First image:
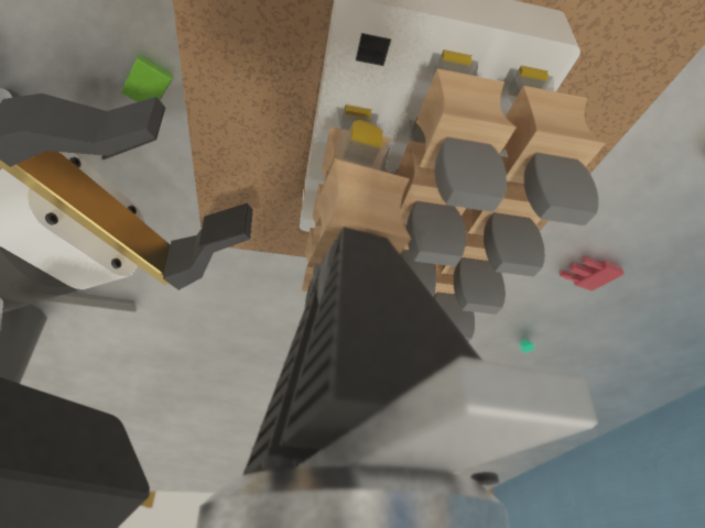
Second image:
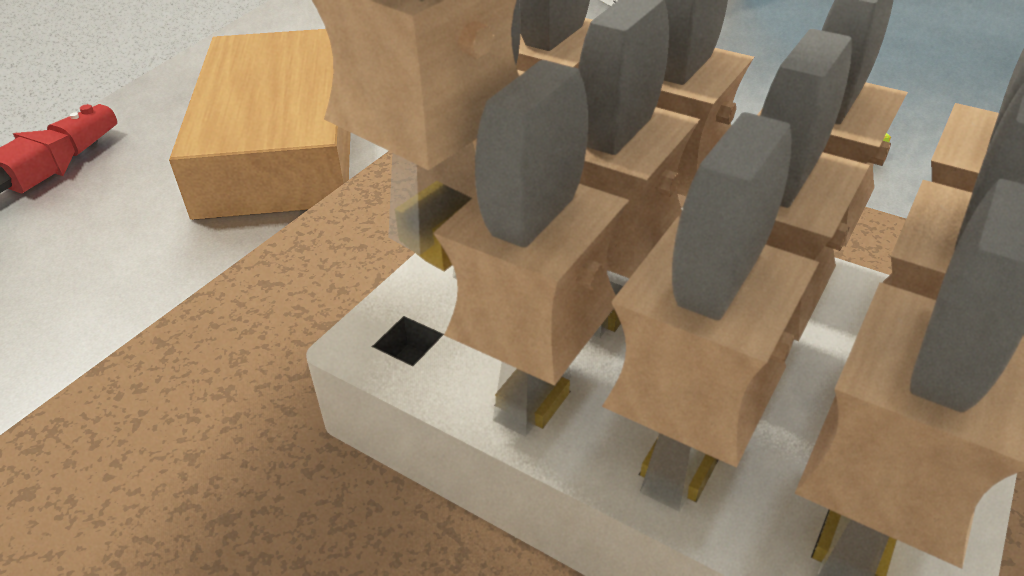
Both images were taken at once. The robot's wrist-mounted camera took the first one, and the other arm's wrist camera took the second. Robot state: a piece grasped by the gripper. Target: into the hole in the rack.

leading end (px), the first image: (363, 126)
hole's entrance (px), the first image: (372, 50)
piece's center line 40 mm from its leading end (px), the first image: (359, 223)
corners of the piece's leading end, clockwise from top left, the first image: (359, 119), (372, 123), (367, 133), (355, 129)
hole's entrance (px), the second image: (408, 340)
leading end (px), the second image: (443, 259)
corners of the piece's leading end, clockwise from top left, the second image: (425, 261), (442, 248), (461, 258), (444, 271)
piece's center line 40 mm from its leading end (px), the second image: (421, 34)
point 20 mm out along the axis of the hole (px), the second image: (396, 261)
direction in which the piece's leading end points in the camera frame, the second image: [0.01, 0.73, 0.68]
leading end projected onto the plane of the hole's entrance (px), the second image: (453, 363)
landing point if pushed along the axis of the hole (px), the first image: (364, 78)

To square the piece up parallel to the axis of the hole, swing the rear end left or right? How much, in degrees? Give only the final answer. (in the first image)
right, 1°

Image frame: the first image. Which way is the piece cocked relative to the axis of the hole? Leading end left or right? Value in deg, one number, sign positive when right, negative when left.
1

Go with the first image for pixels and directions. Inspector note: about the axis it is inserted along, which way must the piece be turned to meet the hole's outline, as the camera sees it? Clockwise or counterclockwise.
counterclockwise

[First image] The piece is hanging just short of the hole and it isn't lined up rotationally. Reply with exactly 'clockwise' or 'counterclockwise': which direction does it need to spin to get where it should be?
counterclockwise

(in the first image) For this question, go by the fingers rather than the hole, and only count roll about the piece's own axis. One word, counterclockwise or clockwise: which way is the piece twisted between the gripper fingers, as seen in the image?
counterclockwise

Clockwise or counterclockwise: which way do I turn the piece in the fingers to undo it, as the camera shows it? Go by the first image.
clockwise

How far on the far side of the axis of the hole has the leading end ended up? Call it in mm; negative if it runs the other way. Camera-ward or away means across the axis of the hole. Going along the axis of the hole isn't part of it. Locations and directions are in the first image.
10.8

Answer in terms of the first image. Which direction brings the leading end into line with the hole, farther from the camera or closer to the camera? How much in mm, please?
closer, 10.8 mm

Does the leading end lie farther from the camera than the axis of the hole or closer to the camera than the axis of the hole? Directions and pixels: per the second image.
closer

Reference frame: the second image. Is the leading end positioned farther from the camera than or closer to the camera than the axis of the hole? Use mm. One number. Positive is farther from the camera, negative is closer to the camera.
-7.8

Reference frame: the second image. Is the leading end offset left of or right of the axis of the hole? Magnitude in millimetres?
right, 8.1 mm

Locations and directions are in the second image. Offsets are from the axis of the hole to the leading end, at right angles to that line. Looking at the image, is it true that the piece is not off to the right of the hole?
No
